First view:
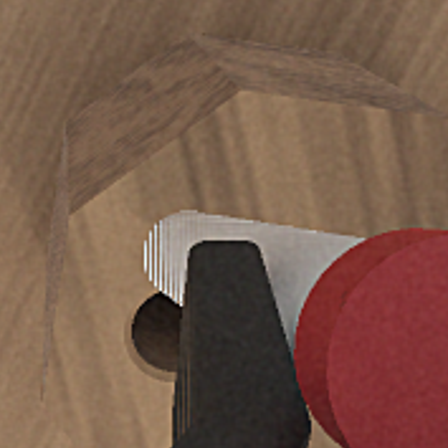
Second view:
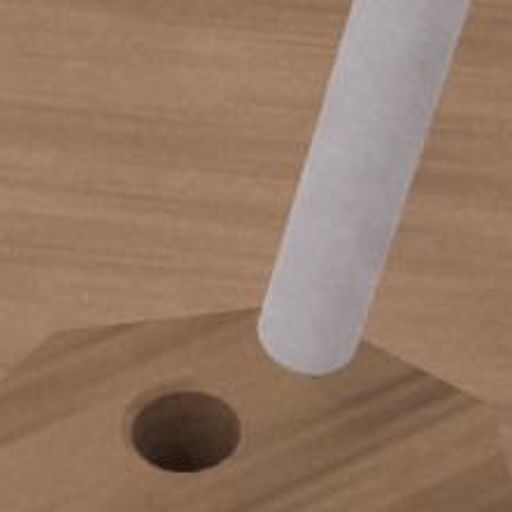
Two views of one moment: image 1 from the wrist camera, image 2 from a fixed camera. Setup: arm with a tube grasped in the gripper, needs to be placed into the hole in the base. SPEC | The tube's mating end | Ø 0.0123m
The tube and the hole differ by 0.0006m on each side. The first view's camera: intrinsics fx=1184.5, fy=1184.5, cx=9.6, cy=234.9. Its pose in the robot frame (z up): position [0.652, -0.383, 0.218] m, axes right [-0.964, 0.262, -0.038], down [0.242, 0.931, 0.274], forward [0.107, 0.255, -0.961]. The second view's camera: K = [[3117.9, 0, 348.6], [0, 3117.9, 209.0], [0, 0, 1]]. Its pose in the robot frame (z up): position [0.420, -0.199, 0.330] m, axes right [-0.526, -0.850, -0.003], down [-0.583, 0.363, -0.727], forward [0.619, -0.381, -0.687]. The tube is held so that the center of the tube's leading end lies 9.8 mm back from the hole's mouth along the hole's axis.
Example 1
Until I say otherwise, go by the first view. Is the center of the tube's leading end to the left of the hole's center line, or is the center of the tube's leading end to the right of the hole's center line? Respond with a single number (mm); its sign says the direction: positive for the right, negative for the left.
+4.7
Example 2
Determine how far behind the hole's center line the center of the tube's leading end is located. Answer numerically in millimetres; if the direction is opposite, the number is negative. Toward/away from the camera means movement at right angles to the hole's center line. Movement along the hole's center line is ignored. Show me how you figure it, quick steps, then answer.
The first view: leading end at (186,255), hole at (176,333)
The second view: leading end at (305,341), hole at (186,424)
Let g be the gap along the axis, d the offset away from the first view's camera, and s the offset to the right in the first view
s ≈ 4.7 mm
In the first view it looks -10.1 mm out along the axis: 0.36 g + 0.93 d - 0.03 s = -10.1
In the second view it looks 9.1 mm out along the axis: 0.68 g - 0.37 d - 0.63 s = 9.1
Solving: g = 9.8 mm, d = -14.5 mm
Answer: -14.5
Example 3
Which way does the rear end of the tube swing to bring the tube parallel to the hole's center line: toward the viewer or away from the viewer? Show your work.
Leading end at (186,255)
50 mm back along its center line: (263,286)
If it were straight, that would be at (240,402)
The difference has a component of 99.0 px toward the viewer
At about 9.56 px/mm, that's 99.0 / 9.56 = 10.4 mm
Its rear end leans asin(10.4 / 50) = 12° that way, so its leading end points away from the viewer
Answer: Away
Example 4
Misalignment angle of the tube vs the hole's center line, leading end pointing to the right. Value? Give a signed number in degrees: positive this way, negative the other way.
-6
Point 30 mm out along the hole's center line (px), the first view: (200,417)
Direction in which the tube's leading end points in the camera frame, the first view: [0.00, -0.04, 1.00]
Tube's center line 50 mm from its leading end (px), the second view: (404,24)
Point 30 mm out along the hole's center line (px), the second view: (175,248)
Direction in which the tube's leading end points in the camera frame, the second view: [-0.23, 0.73, 0.65]
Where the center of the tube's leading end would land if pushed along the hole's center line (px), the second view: (306,397)
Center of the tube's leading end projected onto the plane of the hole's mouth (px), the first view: (179,235)
